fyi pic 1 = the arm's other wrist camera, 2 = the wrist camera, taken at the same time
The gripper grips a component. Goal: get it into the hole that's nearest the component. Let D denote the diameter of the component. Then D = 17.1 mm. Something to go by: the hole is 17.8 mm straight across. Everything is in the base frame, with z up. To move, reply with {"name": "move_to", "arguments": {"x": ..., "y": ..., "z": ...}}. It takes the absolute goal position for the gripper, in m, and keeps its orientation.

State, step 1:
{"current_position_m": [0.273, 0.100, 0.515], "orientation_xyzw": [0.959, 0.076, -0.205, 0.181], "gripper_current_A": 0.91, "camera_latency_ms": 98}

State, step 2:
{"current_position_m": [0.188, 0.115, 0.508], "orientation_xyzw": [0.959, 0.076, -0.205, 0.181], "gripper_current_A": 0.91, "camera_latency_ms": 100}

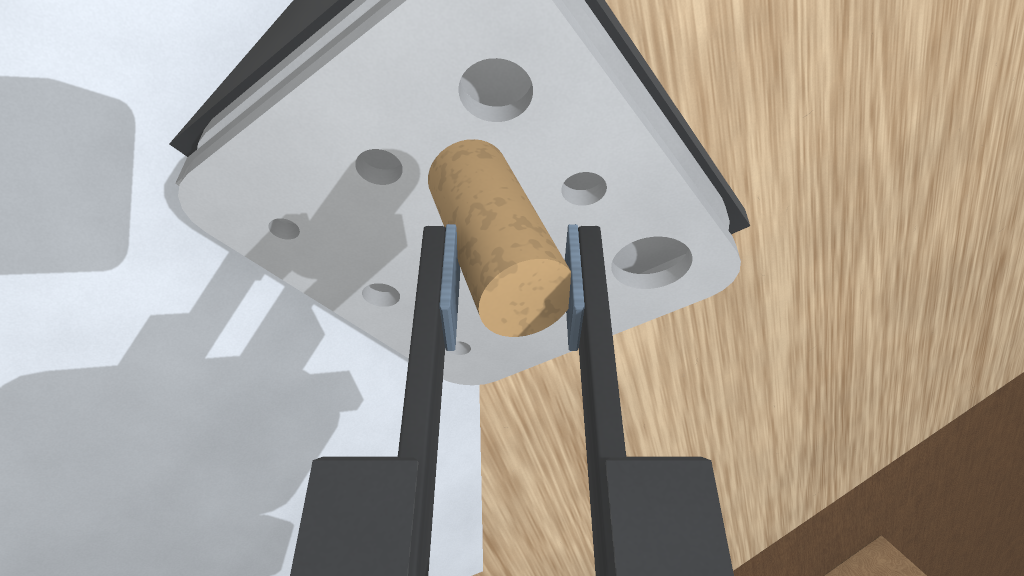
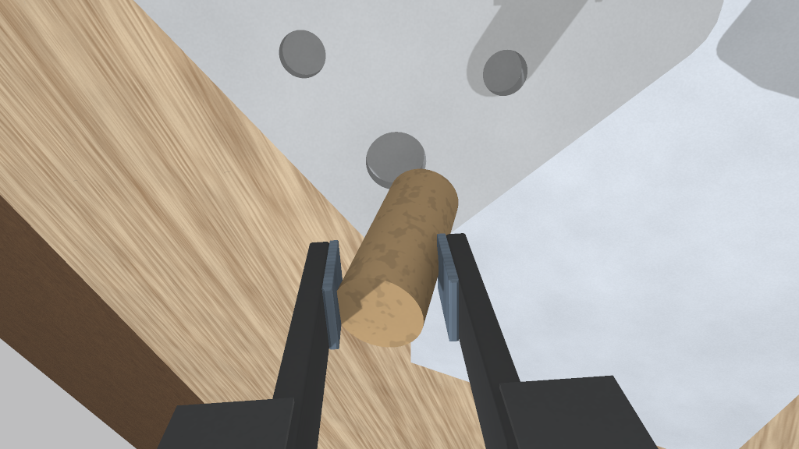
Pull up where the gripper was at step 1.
[0.273, 0.100, 0.515]
